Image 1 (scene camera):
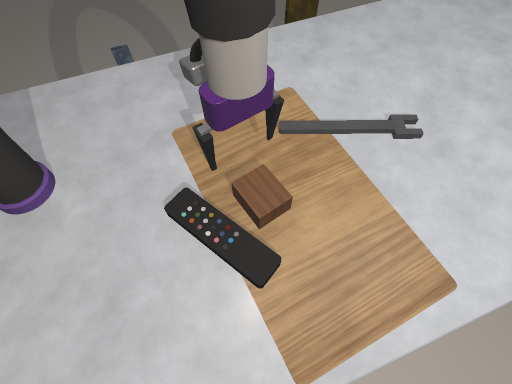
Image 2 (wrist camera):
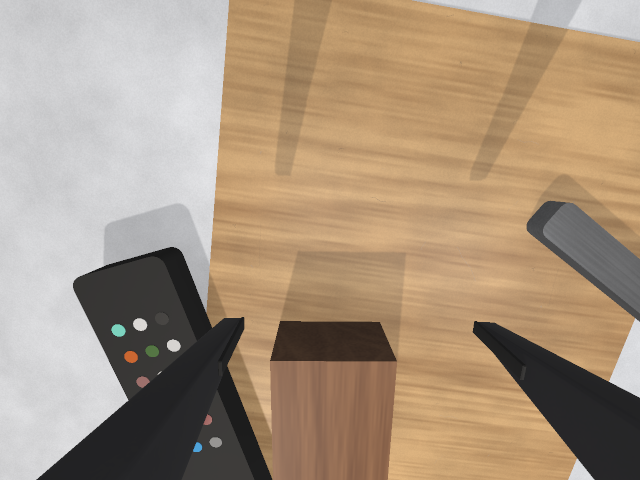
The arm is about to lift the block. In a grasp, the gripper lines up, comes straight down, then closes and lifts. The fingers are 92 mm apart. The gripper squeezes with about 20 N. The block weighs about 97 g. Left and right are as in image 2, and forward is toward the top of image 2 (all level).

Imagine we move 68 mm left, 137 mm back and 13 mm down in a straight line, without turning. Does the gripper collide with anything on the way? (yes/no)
no
